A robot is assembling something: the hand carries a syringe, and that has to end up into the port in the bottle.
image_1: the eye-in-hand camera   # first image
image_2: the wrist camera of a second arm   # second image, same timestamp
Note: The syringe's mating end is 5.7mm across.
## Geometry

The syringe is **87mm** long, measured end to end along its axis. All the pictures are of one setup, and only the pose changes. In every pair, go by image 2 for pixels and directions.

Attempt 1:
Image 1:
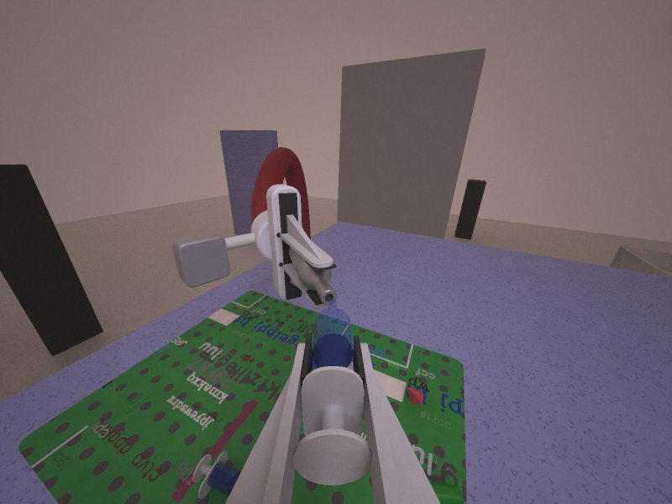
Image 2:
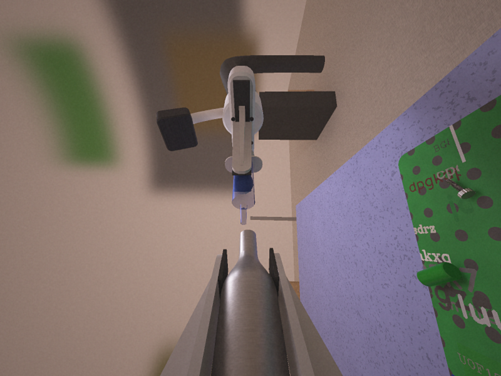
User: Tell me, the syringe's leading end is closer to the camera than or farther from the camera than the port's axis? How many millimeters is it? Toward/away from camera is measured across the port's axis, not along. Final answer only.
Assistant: Closer, 1.1 mm
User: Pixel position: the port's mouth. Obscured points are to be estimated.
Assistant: (247, 235)
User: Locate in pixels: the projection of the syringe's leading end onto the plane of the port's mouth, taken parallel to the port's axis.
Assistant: (243, 234)

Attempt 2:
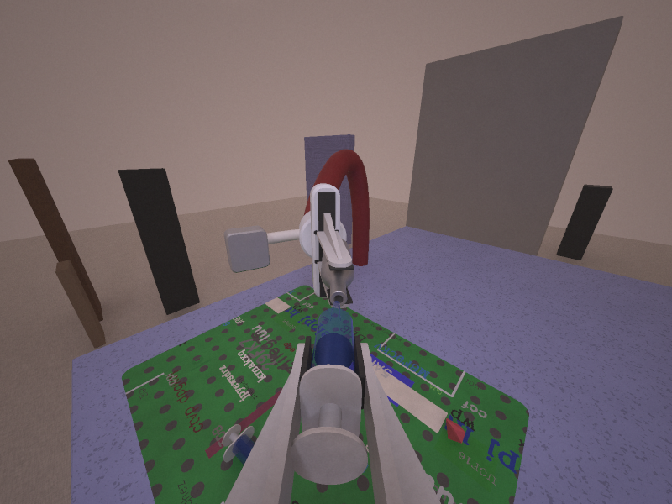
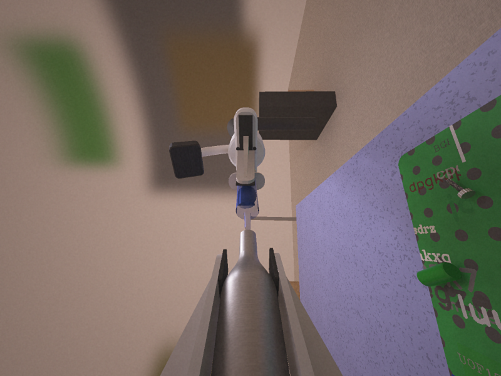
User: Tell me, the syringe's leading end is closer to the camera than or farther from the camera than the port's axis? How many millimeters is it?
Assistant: Closer, 1.5 mm
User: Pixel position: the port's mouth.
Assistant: (247, 235)
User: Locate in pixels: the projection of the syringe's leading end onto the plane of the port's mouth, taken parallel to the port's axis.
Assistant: (247, 233)

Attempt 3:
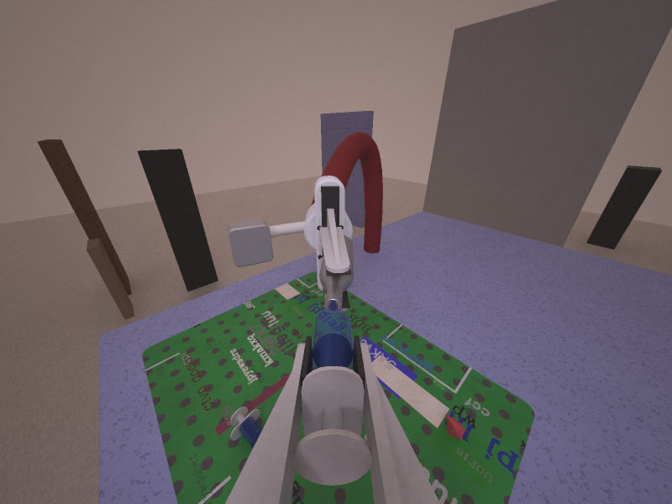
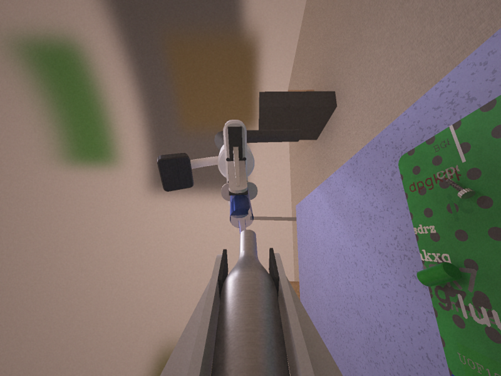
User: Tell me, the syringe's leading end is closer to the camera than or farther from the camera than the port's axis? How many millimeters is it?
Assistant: 0.0 mm
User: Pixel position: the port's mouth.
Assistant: (247, 235)
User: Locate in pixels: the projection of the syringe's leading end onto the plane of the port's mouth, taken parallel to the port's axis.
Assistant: (243, 235)

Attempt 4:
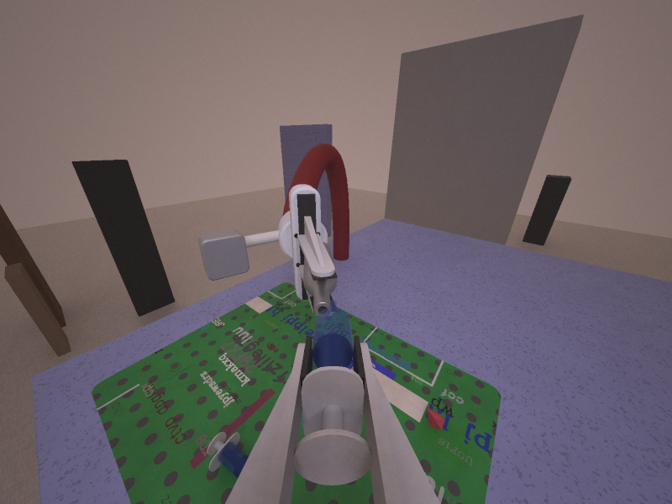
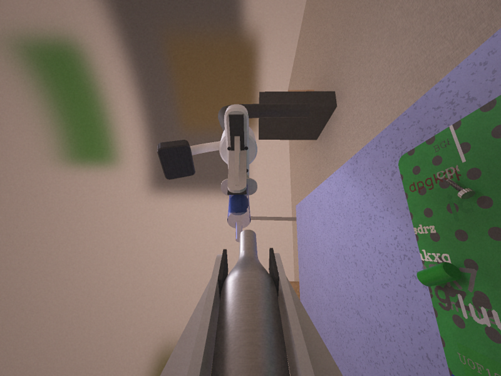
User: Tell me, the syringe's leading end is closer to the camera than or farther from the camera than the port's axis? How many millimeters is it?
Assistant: Farther, 6.7 mm
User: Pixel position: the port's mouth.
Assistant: (247, 235)
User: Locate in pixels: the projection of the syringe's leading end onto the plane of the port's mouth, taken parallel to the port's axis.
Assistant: (238, 242)

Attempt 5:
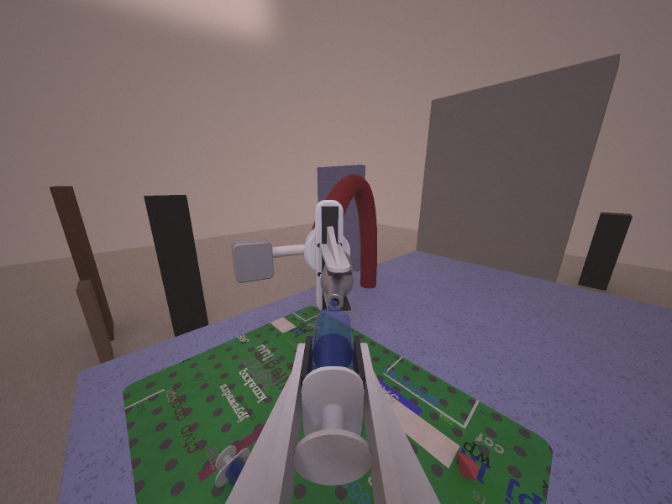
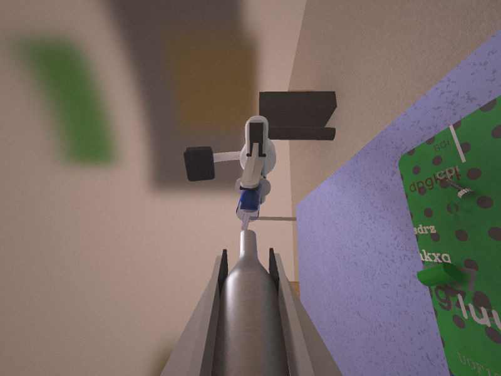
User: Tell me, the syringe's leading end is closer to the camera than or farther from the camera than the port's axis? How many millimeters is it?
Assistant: Closer, 1.1 mm
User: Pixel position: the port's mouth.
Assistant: (247, 235)
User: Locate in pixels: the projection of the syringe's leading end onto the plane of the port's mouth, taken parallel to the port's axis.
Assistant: (244, 234)
